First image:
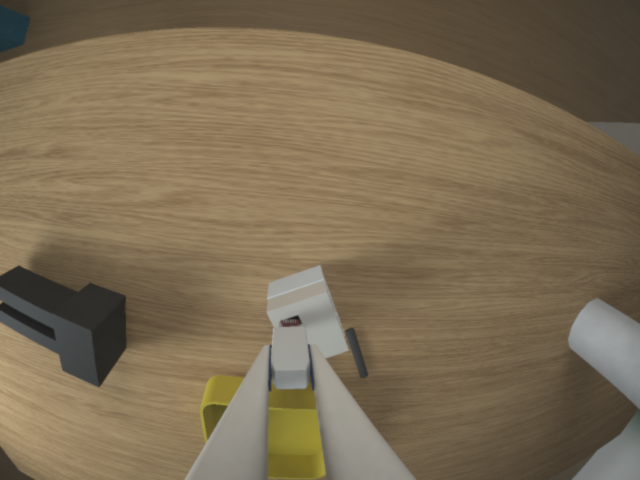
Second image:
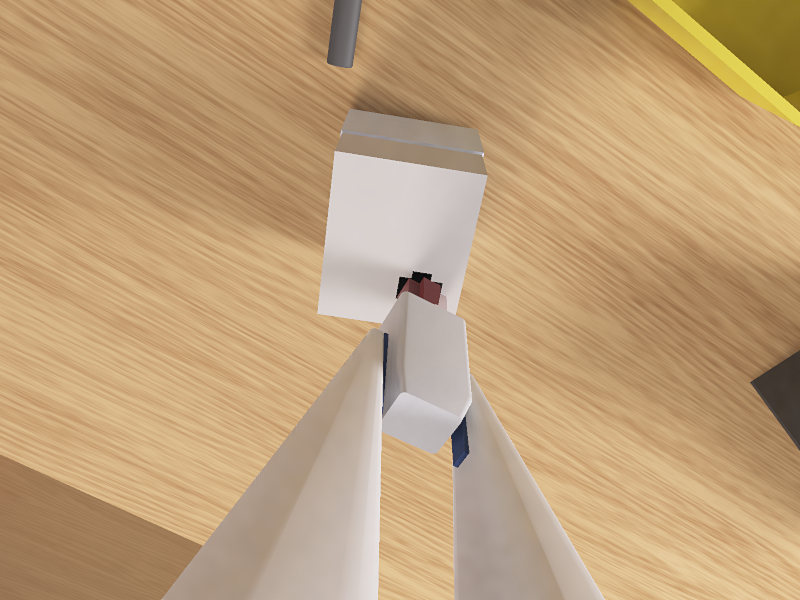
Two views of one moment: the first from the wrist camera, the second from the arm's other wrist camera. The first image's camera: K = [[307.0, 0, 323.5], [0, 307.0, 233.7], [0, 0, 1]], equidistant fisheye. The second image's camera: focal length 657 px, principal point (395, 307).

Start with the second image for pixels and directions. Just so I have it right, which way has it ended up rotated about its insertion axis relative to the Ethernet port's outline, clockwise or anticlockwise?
Clockwise

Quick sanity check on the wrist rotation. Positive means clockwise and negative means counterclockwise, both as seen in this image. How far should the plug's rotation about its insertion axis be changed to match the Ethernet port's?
-19.8°

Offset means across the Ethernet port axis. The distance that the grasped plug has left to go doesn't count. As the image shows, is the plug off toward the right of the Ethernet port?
Yes

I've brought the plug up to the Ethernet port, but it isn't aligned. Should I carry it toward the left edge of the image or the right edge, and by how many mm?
The left edge, 0.8 mm

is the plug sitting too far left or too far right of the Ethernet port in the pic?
too far right
